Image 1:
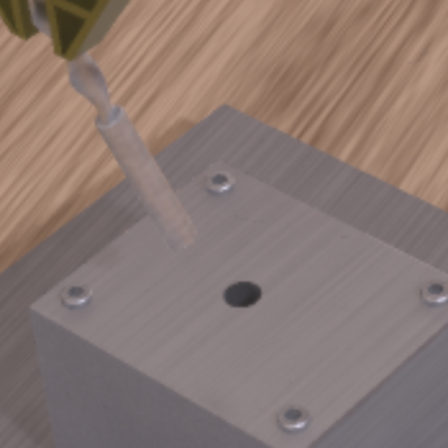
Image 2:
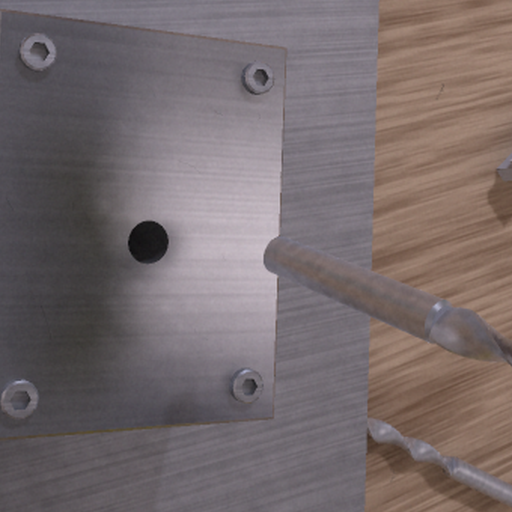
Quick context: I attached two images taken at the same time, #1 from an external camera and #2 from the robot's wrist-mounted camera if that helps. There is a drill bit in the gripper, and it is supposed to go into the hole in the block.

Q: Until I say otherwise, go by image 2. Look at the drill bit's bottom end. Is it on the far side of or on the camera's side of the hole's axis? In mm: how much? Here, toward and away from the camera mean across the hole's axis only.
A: 10.3 mm to the far side

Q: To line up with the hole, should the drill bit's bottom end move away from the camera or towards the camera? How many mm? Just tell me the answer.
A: 10.3 mm towards

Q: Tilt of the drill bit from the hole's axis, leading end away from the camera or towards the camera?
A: towards

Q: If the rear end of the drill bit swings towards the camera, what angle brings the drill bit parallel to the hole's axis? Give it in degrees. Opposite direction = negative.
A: +14

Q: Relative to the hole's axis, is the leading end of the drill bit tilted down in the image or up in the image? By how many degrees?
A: 11° up

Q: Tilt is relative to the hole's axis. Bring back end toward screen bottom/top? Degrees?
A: Toward screen top, 11°
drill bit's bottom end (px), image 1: (183, 240)
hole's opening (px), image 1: (242, 294)
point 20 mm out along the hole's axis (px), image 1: (229, 197)
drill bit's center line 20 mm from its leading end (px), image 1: (128, 148)
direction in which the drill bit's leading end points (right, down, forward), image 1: [0.39, 0.74, 0.55]
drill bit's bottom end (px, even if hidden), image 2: (275, 253)
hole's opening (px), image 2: (148, 242)
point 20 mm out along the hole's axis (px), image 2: (208, 250)
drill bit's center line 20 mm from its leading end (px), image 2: (392, 302)
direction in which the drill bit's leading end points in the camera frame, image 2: [-0.61, -0.18, 0.77]
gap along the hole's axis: 18.4 mm
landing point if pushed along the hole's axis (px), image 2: (213, 246)
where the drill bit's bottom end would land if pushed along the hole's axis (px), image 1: (196, 330)

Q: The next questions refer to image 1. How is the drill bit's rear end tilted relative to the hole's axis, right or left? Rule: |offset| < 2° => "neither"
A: left

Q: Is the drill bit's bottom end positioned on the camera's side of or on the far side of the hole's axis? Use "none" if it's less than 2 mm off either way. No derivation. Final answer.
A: camera's side
